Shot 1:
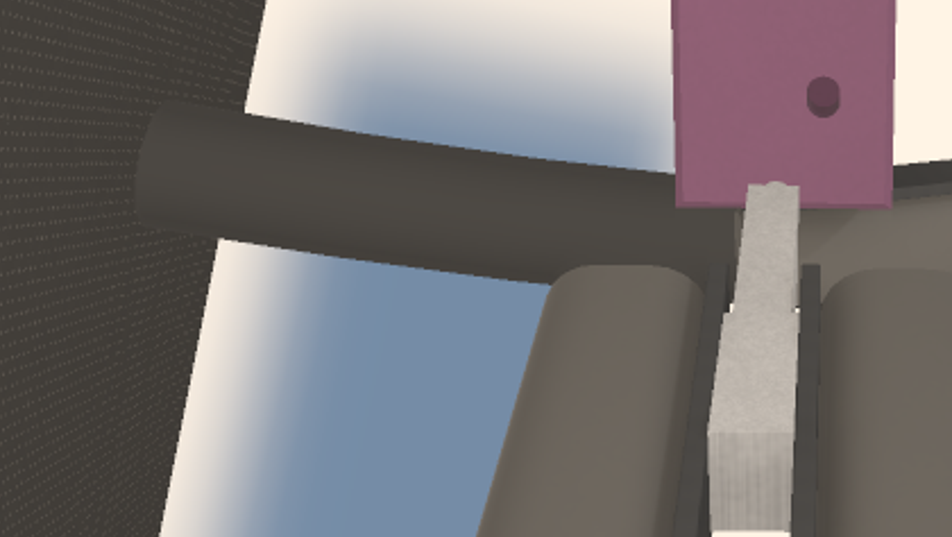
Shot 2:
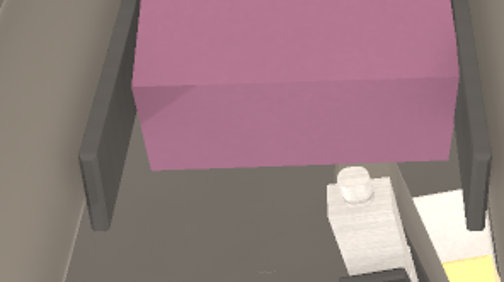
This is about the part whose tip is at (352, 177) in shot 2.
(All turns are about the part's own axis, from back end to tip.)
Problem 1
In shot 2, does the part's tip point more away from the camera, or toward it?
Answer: Toward

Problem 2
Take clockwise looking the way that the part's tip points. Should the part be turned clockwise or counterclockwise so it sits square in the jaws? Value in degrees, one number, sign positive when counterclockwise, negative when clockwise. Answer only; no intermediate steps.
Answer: 0
